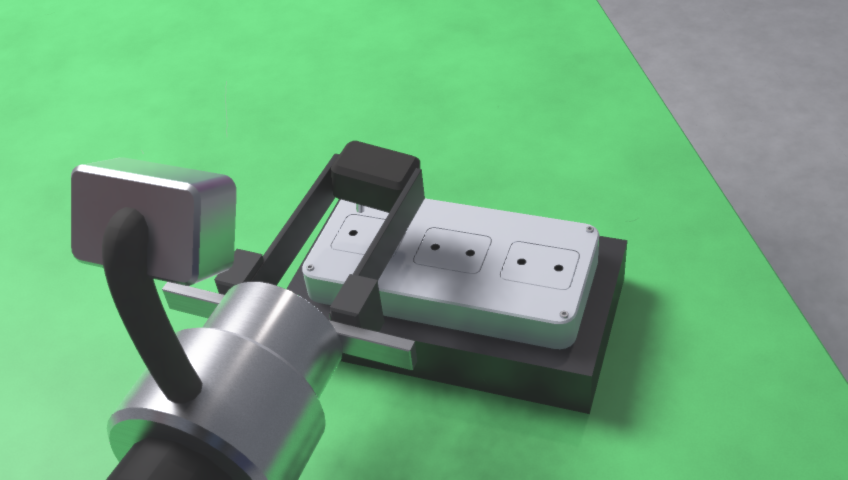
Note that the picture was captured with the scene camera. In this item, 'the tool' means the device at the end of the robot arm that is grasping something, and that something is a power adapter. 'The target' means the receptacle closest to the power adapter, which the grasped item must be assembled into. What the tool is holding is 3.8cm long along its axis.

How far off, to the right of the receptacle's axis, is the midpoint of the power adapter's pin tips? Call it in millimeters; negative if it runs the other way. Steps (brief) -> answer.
Bottom at [377, 215], receptacle at [369, 235]
Gap along the axis ≈ 14.9 mm
Pushed straight in, it lands at [380, 236]
Its miss has a component of 10.6 px right
Scale that way ≈ 1.89 px/mm
Offset = 10.6 / 1.89 = 5.6 mm
So: 5.6
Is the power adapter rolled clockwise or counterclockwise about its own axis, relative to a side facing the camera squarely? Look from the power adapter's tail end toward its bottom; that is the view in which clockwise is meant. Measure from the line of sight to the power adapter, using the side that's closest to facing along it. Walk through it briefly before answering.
Across its bottom, its midline runs from [356, 209] to [398, 221]
Square to the camera, that would run from [354, 216] to [399, 214]
So it's rolled about 24° clockwise
So: Clockwise
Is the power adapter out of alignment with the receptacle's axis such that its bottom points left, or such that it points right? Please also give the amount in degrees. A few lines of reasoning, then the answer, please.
Bottom at [377, 215]
30 mm back along its center line: [376, 172]
If it were straight, that would be at [370, 170]
The difference has a component of 5.5 px right
At about 2.02 px/mm, that's 5.5 / 2.02 = 2.7 mm
Its tail end leans asin(2.7 / 30) = 5° that way, so its bottom points left
So: Left, 5 degrees
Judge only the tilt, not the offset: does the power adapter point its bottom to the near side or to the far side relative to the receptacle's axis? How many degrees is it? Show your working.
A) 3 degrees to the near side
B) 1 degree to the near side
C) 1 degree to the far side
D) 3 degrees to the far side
Bottom at [377, 215]
30 mm back along its center line: [376, 172]
If it were straight, that would be at [370, 170]
The difference has a component of 2.1 px to the near side
At about 1.26 px/mm, that's 2.1 / 1.26 = 1.7 mm
Its tail end leans asin(1.7 / 30) = 3° that way, so its bottom points to the far side
So: D
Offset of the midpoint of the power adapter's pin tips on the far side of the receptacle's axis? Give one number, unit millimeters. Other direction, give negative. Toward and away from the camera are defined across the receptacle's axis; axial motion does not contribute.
-1.8
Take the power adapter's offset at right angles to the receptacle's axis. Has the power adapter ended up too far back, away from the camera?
No
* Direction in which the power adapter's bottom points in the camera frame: [-0.01, 0.70, 0.71]
